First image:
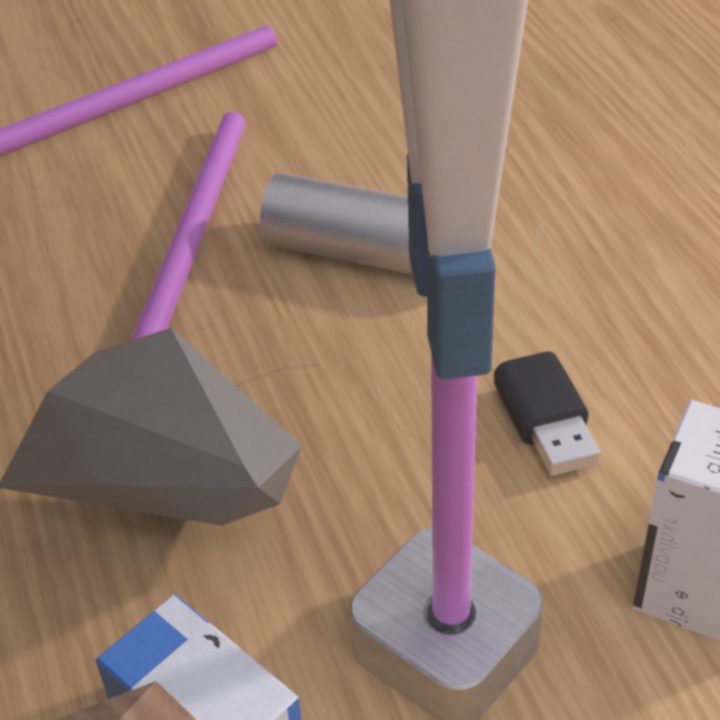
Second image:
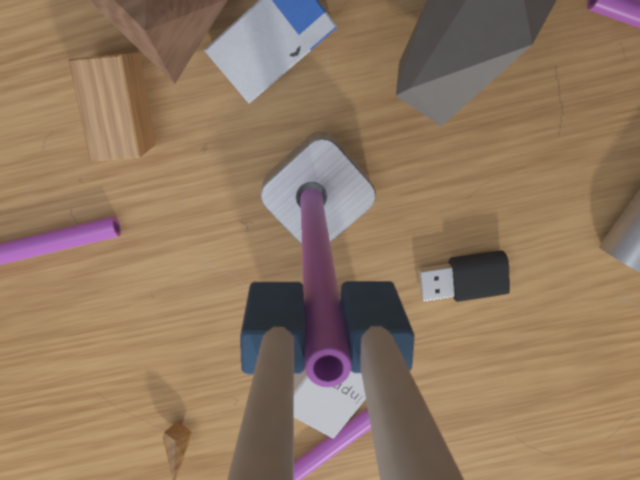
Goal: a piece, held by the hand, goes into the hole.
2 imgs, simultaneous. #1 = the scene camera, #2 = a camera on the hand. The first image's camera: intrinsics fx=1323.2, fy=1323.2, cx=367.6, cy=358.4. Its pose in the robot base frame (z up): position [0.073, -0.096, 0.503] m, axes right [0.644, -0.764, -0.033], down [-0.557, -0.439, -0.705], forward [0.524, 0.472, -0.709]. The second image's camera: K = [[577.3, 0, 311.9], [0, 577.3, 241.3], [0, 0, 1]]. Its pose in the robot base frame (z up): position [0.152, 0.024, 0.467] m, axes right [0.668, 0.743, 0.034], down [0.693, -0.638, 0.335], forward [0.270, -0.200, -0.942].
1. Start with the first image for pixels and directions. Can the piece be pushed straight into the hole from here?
Yes. It's lined up and straight, so slide it straight in.
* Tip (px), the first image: (451, 608)
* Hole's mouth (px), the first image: (449, 612)
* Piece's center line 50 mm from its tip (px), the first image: (453, 445)
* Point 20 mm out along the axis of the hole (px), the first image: (450, 552)
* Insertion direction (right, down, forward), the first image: [0.03, 0.70, 0.71]
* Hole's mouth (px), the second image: (311, 197)
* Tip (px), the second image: (311, 199)
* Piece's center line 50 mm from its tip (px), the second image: (316, 250)
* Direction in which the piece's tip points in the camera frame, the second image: [-0.03, -0.33, 0.94]
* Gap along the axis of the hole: 1.3 mm
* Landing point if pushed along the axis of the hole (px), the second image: (311, 198)
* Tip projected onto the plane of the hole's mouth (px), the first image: (451, 612)
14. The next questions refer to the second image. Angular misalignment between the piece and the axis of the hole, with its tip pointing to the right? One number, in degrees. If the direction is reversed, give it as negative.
0
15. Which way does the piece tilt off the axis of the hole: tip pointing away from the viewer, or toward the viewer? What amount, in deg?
0 degrees
